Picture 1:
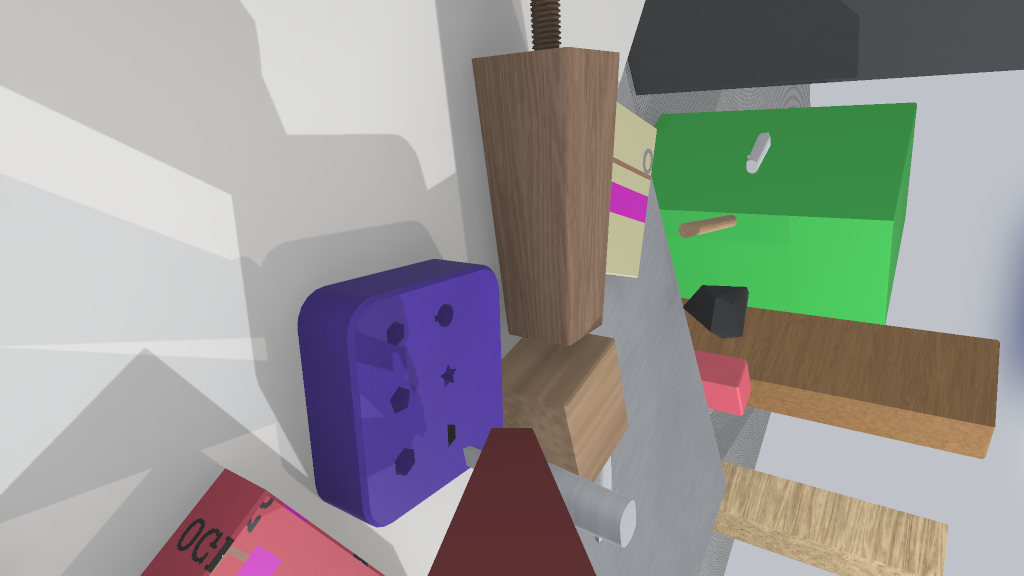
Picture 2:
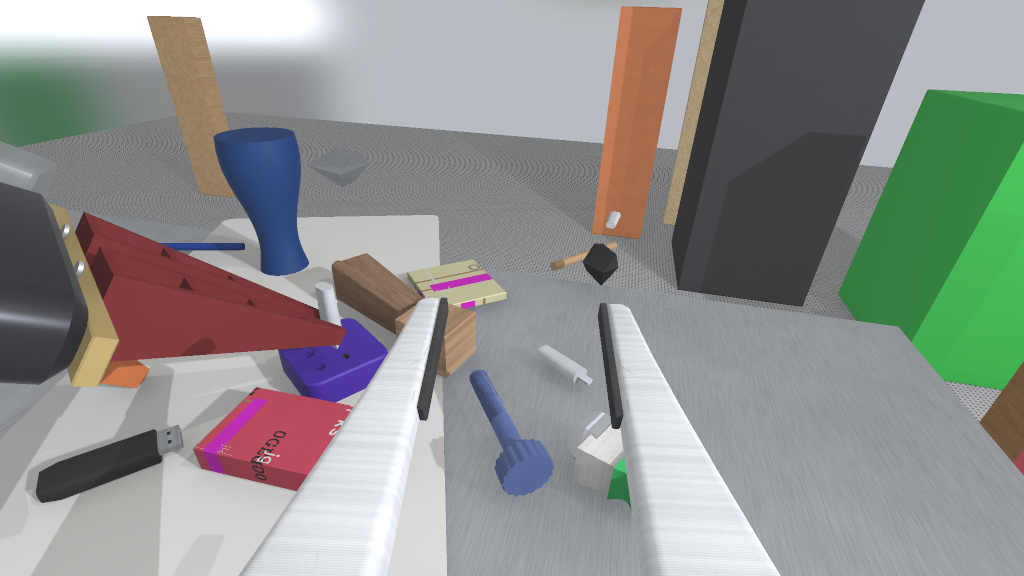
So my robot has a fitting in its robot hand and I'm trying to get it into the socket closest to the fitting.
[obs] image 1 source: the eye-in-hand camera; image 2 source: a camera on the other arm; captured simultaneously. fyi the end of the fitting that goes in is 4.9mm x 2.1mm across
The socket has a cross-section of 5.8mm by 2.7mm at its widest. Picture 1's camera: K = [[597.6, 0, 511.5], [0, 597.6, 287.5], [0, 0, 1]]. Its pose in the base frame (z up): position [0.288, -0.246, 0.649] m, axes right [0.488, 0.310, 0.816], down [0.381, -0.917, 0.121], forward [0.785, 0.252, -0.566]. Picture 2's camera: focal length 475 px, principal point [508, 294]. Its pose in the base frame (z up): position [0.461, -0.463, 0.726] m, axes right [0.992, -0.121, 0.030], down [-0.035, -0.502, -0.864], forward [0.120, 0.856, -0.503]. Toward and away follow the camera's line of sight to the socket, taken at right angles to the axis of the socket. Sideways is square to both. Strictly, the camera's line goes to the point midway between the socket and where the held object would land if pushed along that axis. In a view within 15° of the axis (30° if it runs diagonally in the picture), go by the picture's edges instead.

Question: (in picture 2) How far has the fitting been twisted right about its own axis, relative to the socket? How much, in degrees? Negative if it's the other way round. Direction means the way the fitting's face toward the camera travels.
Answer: 14
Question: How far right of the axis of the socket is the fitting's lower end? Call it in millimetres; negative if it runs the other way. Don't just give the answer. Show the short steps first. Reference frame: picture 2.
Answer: Leading end at [335, 346], socket at [346, 356]
Gap along the axis ≈ 8.9 mm
Pushed straight in, it lands at [338, 359]
Its miss has a component of 9.1 px left
Scale that way ≈ 1.95 px/mm
Offset = 9.1 / 1.95 = 4.7 mm
Answer: -4.7
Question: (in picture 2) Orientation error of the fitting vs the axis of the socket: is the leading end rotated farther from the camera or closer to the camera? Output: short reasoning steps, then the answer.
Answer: If it were straight, the fitting would be seen about 55° from end-on
It's seen about 52° from end-on
Its back end leans 55 - 52 = 3° closer to the camera, so its leading end points farther from the camera
Answer: farther
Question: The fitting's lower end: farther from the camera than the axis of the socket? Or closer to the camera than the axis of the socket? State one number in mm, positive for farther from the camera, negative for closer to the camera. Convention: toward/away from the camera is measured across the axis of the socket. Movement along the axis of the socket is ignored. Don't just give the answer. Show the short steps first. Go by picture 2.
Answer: Picture 2: leading end at [335, 346], socket at [346, 356]
Picture 1: leading end at [467, 454], socket at [451, 433]
Let g be the gap along the axis, d the offset away from picture 2's camera, and s the offset to the right in picture 2
s ≈ -4.7 mm
In picture 2 it looks 6.1 mm out along the axis: 0.81 g + 0.59 d + 0.01 s = 6.1
In picture 1 it looks 3.0 mm across the axis (down is positive): -0.96 d - 0.27 s = 3.0
Solving: g = 8.9 mm, d = -1.8 mm
Answer: -1.8
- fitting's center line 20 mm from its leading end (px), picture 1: [544, 487]
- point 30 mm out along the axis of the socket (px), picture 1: [563, 471]
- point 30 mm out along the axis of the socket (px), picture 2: [338, 309]
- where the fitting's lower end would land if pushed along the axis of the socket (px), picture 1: [437, 443]
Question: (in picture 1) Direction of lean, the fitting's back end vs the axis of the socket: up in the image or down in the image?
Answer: down
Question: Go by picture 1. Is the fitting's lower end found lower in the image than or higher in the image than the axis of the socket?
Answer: lower
